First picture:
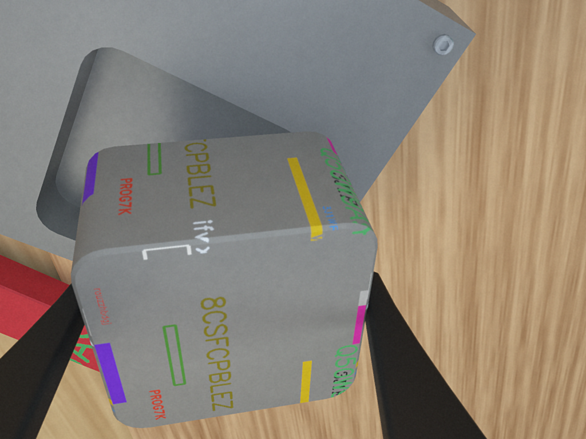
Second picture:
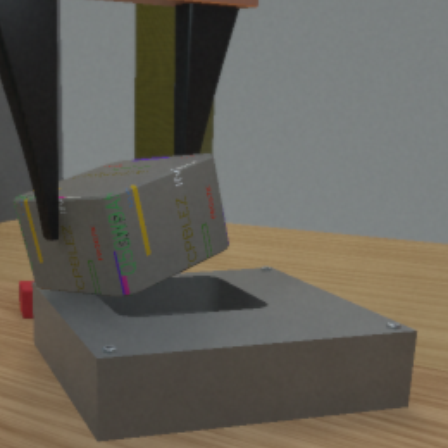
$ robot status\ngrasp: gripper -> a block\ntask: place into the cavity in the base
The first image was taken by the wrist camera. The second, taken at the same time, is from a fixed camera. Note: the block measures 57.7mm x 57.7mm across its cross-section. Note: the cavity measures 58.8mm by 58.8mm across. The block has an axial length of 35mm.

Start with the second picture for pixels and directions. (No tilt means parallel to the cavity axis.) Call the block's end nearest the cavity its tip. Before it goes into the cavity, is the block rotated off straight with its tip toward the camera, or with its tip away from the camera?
It's rotated with its tip away from the camera.
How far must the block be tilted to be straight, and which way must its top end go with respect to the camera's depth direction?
4 degrees, top end away from the camera
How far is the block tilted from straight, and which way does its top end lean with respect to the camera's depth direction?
4 degrees, top end toward the camera
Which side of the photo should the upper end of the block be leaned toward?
The right.
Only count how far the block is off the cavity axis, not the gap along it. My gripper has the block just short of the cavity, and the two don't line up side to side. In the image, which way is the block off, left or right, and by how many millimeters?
Left, 16.1 mm
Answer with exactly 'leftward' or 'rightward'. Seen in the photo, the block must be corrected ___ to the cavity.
rightward
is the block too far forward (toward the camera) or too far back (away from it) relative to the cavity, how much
too far forward, 5.8 mm
